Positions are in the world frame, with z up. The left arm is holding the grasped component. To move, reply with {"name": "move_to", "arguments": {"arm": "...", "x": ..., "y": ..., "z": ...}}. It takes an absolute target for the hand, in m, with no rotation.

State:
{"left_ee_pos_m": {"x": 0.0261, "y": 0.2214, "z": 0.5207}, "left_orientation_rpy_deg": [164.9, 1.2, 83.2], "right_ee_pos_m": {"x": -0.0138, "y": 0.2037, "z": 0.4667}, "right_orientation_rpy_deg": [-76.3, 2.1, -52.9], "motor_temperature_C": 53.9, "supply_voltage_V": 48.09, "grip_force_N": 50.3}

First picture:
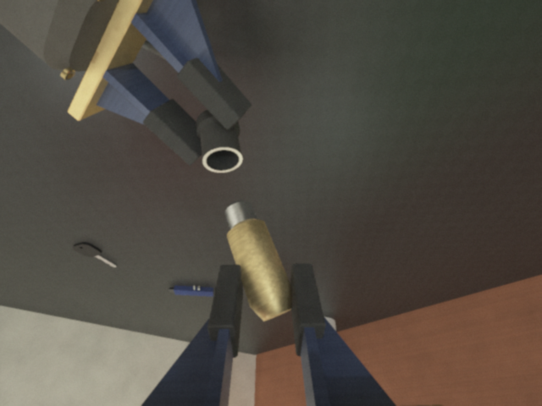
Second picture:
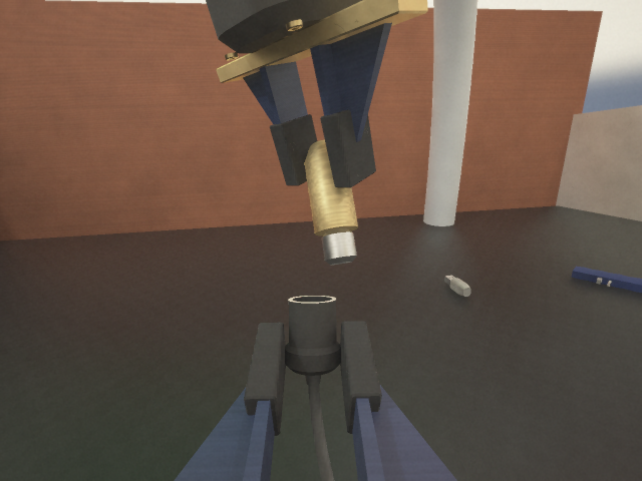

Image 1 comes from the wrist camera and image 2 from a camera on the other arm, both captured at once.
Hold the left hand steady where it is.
{"name": "move_to", "arguments": {"arm": "left", "x": 0.0261, "y": 0.2214, "z": 0.5207}}
